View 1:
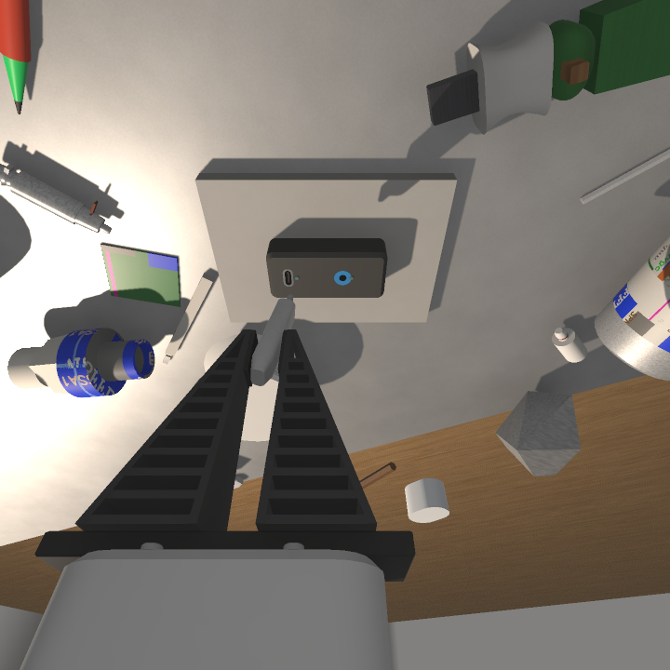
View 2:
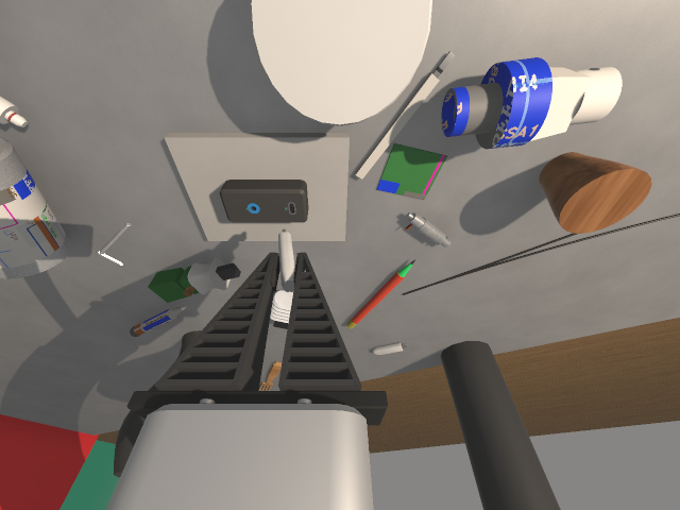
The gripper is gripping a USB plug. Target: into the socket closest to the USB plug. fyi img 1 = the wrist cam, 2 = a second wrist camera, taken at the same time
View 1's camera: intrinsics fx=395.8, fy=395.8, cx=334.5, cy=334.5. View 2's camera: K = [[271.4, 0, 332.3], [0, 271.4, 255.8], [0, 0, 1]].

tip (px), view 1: [290, 300]
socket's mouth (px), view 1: [288, 278]
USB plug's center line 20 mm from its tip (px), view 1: [278, 329]
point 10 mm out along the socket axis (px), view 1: [286, 290]
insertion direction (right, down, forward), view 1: [0.00, -0.70, 0.72]
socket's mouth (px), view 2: [292, 208]
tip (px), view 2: [283, 233]
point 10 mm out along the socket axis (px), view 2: [290, 216]
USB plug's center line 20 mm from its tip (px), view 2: [285, 253]
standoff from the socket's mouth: 23.5 mm
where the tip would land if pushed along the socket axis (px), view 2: [288, 213]
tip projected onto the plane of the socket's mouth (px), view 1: [294, 271]
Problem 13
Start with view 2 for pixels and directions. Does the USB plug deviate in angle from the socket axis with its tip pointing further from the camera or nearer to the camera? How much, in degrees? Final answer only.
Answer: further, 3°
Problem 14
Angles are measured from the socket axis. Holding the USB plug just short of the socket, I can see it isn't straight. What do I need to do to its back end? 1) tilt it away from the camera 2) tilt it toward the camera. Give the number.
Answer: 1
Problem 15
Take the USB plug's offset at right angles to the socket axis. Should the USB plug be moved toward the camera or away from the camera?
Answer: toward the camera
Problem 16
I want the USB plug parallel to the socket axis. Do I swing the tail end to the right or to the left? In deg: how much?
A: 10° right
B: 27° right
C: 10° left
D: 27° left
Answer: C
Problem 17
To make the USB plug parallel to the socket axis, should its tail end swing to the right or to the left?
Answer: left
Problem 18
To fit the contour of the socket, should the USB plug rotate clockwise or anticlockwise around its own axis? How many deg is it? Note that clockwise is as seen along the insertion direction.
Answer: anticlockwise, 7°
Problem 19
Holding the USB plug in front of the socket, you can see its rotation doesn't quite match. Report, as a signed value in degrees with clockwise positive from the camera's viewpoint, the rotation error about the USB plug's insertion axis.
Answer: +7 degrees
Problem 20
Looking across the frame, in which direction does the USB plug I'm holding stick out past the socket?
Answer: To the left.
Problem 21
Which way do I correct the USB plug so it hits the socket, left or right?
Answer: right
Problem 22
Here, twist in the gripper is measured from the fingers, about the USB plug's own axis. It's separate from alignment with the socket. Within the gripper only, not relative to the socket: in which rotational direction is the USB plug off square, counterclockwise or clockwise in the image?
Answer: Clockwise
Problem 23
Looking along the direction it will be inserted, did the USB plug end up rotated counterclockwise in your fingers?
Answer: No
